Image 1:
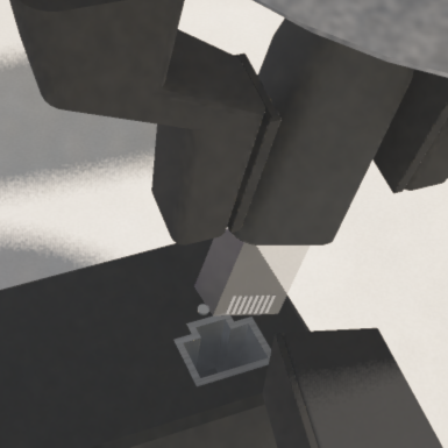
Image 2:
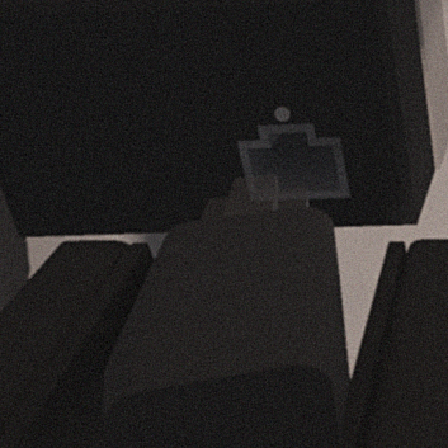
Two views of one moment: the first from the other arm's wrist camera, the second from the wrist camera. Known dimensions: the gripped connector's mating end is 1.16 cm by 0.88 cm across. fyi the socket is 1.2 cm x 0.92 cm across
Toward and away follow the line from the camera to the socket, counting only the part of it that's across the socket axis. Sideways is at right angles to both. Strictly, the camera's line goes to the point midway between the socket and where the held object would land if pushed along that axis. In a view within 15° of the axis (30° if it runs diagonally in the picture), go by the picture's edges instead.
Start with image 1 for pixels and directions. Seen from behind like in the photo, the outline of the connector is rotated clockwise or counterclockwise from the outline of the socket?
clockwise
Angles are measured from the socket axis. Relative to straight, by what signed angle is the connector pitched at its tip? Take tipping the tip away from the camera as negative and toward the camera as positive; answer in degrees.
+18°
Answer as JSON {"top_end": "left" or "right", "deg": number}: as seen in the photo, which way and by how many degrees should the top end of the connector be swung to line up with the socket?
{"top_end": "left", "deg": 9}
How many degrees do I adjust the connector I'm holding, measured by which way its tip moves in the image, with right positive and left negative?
9°
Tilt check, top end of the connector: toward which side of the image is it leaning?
Right
